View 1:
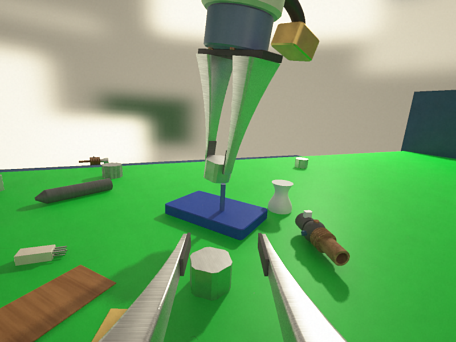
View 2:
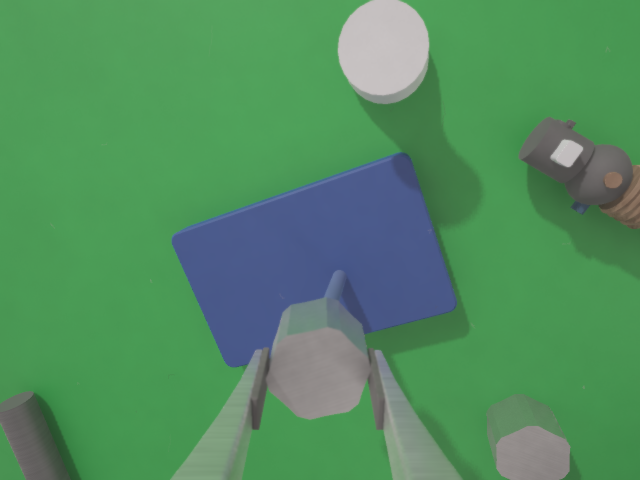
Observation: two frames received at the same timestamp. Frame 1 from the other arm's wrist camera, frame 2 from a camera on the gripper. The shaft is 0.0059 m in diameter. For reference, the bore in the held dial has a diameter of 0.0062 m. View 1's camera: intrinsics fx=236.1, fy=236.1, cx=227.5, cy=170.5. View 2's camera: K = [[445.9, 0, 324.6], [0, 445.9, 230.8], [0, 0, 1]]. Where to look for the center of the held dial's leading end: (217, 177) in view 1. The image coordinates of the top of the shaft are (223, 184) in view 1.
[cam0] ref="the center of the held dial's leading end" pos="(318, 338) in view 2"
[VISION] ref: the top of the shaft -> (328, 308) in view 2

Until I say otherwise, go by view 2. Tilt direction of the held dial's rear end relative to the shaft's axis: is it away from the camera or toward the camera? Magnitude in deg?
3.2° toward
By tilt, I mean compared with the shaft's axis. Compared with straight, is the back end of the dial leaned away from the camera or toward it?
Toward the camera
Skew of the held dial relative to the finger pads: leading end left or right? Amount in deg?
0.0°
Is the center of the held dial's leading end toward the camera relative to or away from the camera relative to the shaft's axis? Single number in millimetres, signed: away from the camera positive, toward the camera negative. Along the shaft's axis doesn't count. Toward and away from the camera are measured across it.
7.8
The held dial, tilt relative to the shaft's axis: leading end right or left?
left
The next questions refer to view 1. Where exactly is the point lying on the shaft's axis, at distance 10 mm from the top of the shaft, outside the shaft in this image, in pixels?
(223, 175)
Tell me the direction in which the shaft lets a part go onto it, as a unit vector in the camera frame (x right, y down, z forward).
[-0.05, 0.97, 0.24]
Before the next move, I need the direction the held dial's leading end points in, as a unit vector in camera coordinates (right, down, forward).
[-0.16, 0.92, 0.36]
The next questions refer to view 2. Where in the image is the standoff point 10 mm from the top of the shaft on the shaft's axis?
(323, 321)
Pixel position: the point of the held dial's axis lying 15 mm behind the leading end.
(318, 362)
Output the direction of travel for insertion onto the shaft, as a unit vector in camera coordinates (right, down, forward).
[0.16, -0.26, 0.95]
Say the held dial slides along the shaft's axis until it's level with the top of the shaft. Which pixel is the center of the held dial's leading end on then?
(322, 327)
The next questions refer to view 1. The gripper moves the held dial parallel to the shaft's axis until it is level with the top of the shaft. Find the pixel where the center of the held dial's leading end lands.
(216, 184)
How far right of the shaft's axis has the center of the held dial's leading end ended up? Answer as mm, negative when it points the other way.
-7.3
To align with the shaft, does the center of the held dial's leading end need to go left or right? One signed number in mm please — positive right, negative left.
7.3
